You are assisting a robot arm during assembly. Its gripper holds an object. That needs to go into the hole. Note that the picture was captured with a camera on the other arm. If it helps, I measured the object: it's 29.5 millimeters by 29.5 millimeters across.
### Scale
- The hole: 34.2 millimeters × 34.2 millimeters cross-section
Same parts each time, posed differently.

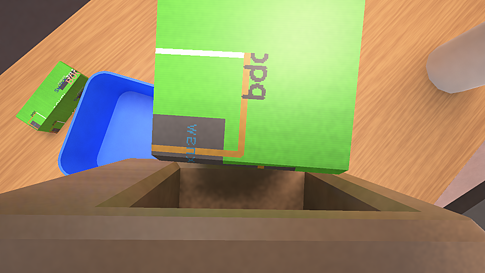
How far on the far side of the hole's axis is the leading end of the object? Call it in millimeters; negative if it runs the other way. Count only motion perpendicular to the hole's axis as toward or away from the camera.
4
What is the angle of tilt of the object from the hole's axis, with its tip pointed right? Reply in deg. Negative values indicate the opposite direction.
-2
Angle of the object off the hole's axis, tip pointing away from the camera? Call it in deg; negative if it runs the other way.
2
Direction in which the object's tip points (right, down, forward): [-0.07, 1.00, 0.06]

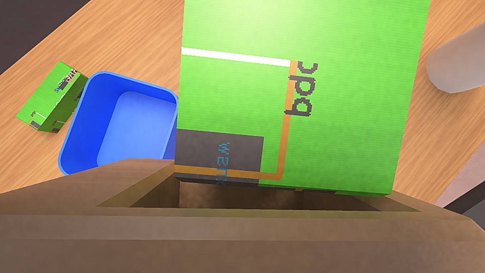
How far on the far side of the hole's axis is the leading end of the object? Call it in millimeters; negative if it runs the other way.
1
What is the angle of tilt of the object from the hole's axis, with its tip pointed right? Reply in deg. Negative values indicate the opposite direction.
-4
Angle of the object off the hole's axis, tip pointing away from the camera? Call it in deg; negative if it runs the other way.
6
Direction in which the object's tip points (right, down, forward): [-0.10, 0.99, 0.14]

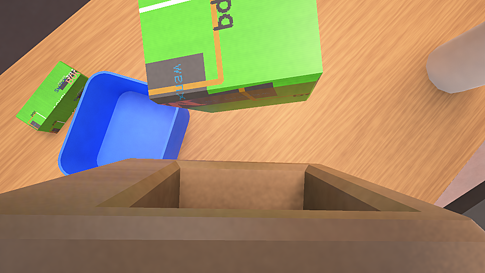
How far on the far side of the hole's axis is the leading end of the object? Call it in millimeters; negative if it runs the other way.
7
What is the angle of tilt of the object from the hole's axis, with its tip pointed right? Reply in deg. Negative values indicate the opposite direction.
8
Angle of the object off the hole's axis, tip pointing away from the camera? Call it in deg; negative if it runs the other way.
0
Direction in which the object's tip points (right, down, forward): [0.10, 0.99, 0.02]

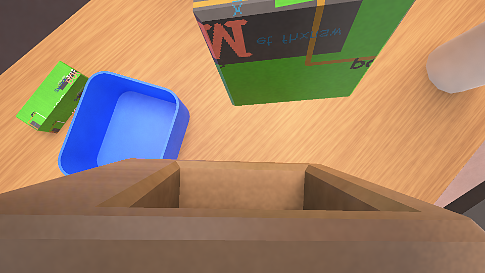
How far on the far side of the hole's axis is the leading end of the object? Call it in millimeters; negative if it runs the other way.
-1
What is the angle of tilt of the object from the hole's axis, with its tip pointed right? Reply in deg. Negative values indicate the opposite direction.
6
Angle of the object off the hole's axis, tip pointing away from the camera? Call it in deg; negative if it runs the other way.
-18
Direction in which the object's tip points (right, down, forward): [0.03, 0.95, -0.30]
